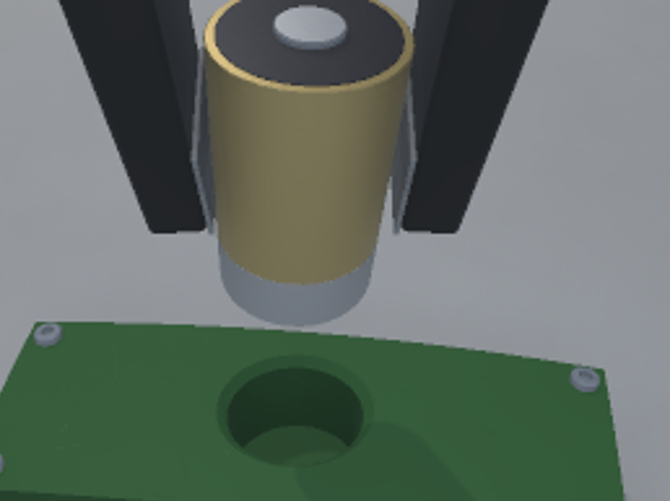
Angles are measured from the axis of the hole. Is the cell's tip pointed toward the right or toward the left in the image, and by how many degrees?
Toward the left, 2°
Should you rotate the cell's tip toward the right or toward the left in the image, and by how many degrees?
Toward the right, 2°
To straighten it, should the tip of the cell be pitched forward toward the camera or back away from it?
The tip should be pitched forward toward the camera.
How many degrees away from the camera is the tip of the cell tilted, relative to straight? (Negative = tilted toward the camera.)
16°
